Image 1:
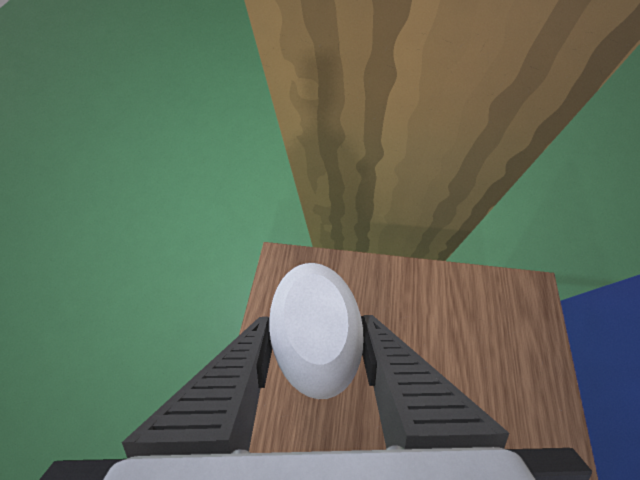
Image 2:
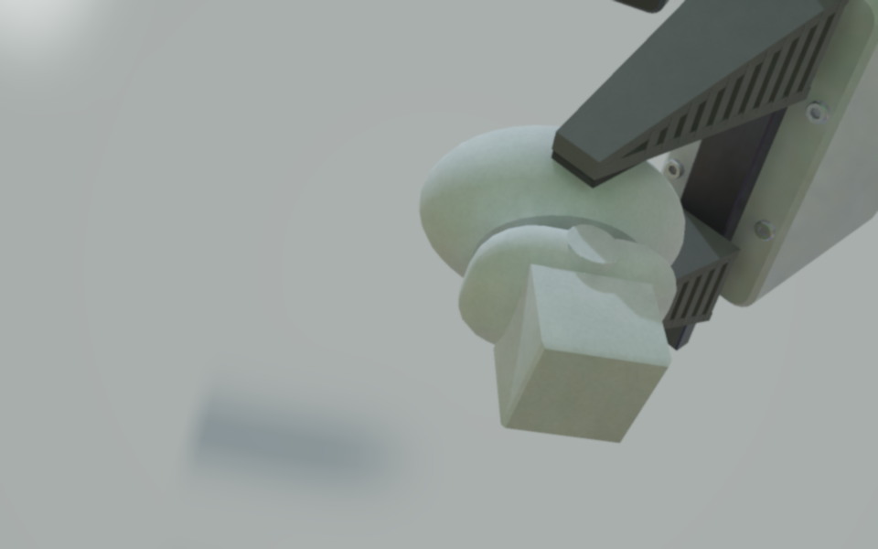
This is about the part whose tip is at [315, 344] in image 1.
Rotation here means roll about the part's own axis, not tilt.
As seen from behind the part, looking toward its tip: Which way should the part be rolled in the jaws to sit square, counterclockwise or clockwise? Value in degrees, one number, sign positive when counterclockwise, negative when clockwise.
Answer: -8
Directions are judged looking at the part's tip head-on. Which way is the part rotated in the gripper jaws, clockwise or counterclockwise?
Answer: clockwise
